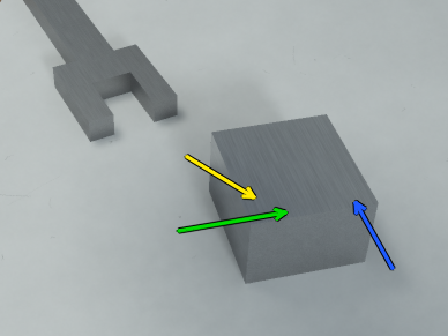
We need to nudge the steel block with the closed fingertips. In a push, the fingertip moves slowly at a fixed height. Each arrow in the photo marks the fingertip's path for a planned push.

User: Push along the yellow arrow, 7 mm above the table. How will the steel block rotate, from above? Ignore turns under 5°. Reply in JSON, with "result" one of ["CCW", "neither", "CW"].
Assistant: {"result": "CCW"}
